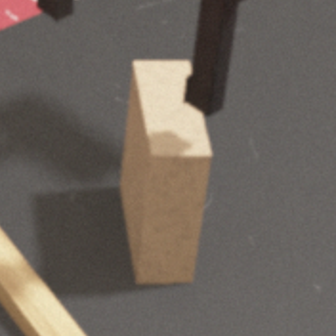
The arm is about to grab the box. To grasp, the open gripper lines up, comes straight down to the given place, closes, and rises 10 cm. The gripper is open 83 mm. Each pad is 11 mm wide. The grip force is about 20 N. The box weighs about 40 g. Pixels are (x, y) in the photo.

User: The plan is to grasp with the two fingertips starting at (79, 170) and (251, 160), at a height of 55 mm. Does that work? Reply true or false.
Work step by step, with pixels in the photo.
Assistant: Way in: clear.
The fingers overlap it by 25 mm from their tips.
Width at the pads: 27 mm
Once gripped, the pads press on it head-on.
Weight: about 40 g
Center of mass: (162, 171), 14 mm horizontally from the middle of where it's gripped
The pads can hold that.
Answer: true
